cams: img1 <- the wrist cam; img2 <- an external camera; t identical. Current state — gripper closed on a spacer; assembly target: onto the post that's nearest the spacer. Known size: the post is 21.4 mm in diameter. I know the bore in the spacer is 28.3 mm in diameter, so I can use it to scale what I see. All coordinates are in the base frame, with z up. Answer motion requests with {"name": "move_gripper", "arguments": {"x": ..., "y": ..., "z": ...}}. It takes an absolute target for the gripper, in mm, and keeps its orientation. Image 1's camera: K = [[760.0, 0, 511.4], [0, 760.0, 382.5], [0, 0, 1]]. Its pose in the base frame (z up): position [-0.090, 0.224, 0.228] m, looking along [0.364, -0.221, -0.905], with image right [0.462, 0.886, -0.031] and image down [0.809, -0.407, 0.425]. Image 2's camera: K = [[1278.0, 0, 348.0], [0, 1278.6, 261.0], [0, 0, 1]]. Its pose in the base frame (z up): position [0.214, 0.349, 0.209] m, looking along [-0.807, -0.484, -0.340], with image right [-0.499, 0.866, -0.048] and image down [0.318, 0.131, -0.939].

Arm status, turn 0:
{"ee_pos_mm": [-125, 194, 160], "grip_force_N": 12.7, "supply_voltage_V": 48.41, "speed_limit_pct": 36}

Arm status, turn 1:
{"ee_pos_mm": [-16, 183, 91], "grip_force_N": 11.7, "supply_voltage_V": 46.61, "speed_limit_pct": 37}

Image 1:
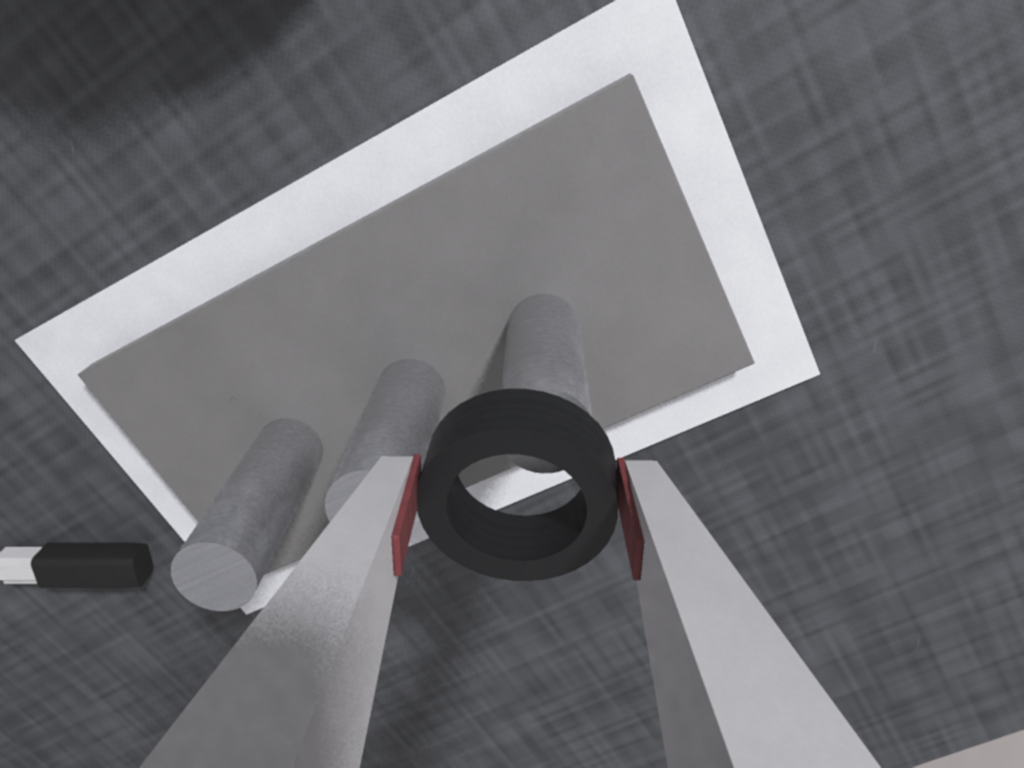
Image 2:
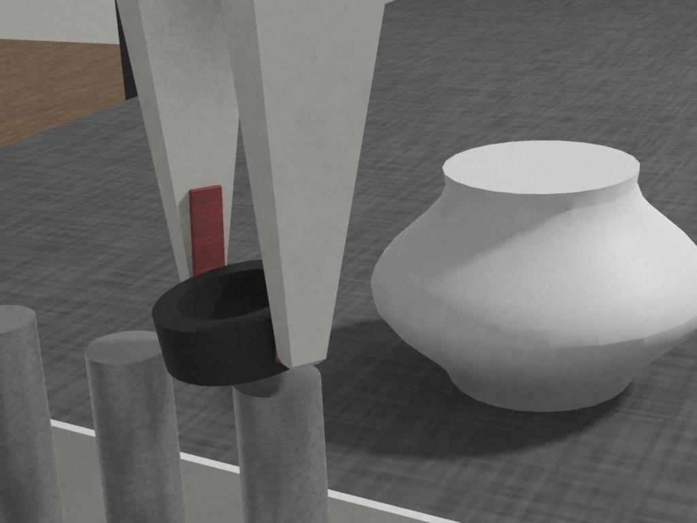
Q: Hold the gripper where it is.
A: {"name": "move_gripper", "arguments": {"x": -16, "y": 183, "z": 91}}

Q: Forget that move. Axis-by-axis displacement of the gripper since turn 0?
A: [109, -11, -69]
